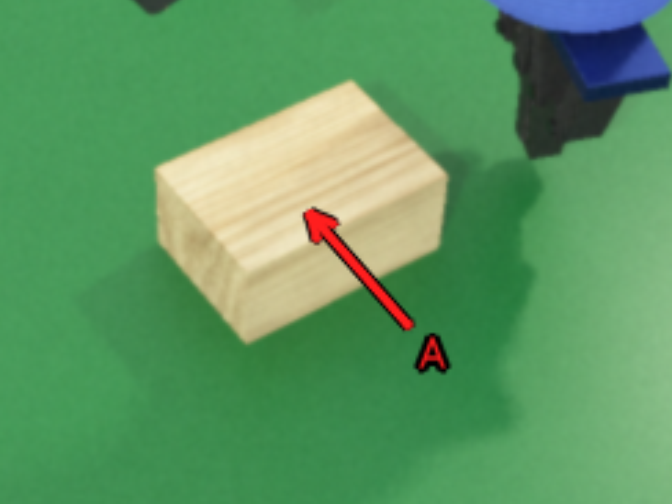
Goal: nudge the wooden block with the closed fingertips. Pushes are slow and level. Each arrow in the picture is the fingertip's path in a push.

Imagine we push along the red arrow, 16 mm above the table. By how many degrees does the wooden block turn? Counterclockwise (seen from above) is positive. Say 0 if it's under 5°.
0
